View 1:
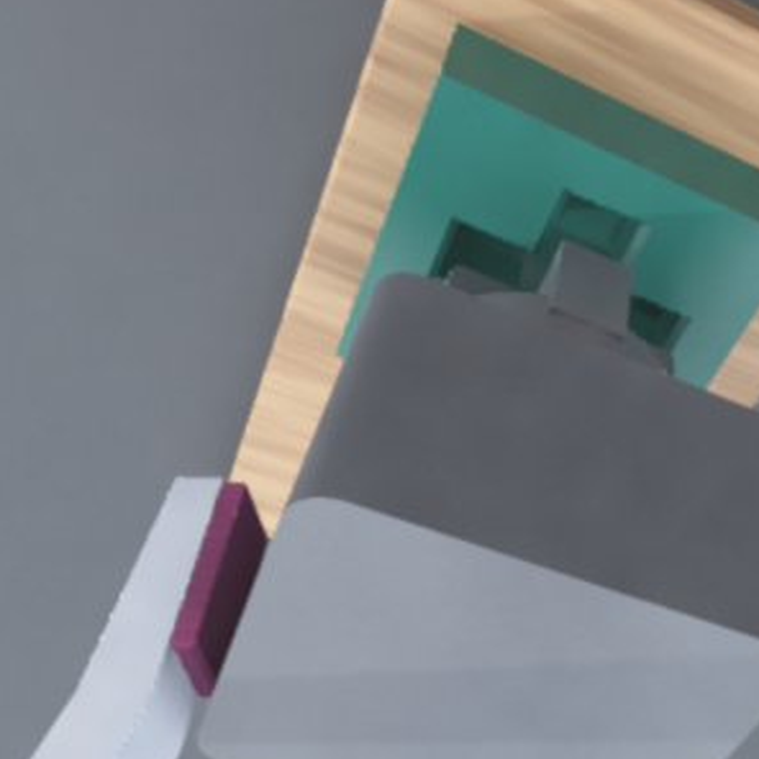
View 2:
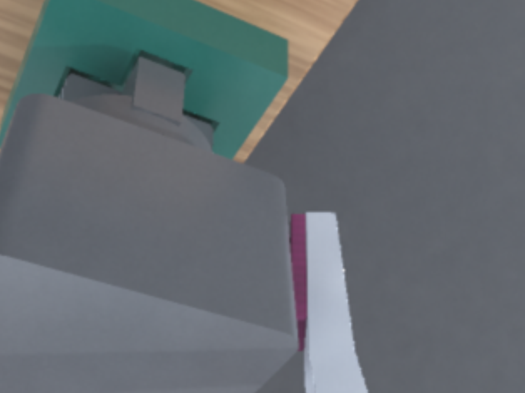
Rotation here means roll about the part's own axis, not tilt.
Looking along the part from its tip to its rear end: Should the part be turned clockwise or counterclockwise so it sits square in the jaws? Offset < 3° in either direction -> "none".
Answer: Clockwise
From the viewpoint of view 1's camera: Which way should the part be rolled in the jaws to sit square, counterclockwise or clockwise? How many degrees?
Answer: Counterclockwise, 26°
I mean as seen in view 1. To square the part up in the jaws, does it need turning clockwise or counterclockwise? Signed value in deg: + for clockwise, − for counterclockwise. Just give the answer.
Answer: -26
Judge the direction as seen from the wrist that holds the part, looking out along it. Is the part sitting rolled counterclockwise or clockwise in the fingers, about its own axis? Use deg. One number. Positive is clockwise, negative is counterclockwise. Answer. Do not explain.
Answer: +26
